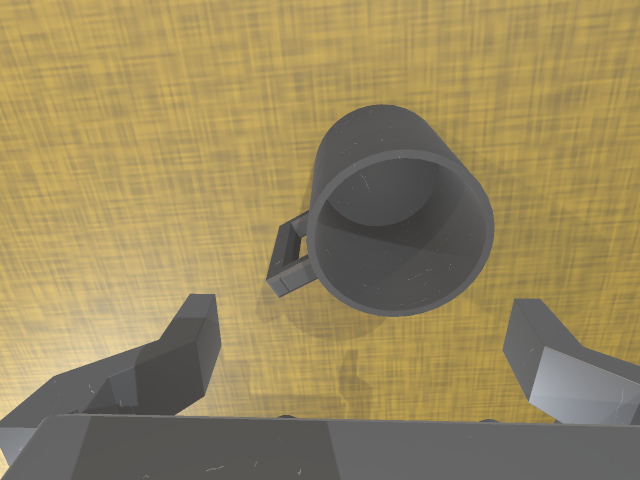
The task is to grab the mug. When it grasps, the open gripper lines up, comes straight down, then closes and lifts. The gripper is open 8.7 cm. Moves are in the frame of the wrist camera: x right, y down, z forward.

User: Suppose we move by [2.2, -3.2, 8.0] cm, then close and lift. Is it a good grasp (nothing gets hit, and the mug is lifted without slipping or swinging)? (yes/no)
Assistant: yes

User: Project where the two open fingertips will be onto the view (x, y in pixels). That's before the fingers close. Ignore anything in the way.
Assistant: [301, 224] and [483, 226]

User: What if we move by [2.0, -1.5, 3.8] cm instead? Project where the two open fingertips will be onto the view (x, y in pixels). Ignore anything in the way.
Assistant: [293, 265] and [520, 268]

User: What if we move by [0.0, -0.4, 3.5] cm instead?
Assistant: [239, 294] and [468, 298]

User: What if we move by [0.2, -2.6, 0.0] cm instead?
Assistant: [224, 233] and [514, 237]

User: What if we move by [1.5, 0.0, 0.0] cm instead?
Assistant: [266, 320] and [556, 325]
